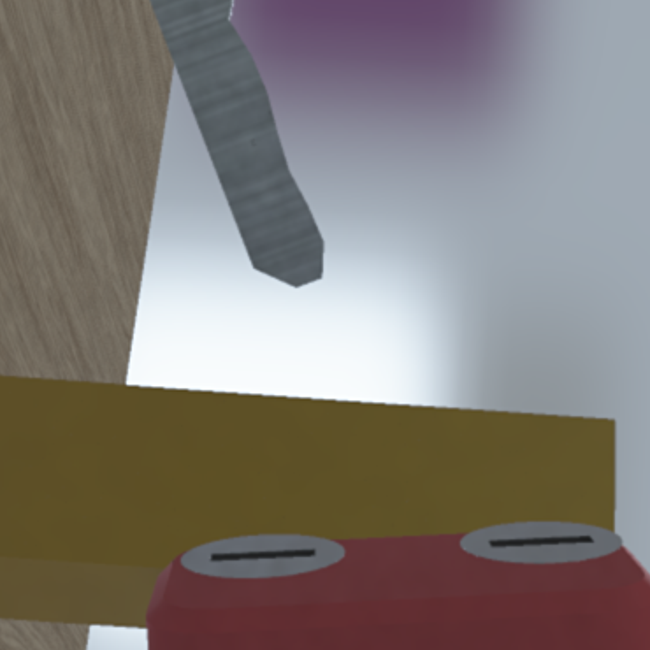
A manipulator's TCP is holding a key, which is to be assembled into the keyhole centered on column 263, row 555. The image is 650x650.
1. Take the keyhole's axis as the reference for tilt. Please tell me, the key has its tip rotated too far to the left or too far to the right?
Too far to the right.

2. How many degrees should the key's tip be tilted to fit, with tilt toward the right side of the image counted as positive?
-18°

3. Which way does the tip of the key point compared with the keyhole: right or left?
Right

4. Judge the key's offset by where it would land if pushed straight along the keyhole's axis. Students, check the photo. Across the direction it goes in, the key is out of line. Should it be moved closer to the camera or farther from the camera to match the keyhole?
Closer

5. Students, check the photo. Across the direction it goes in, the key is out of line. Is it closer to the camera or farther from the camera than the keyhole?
Farther

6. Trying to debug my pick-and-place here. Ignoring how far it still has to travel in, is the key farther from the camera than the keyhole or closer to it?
Farther

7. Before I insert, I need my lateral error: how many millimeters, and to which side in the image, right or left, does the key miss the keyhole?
5.3 mm, right

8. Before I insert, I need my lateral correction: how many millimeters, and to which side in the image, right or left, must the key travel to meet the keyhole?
5.3 mm, left
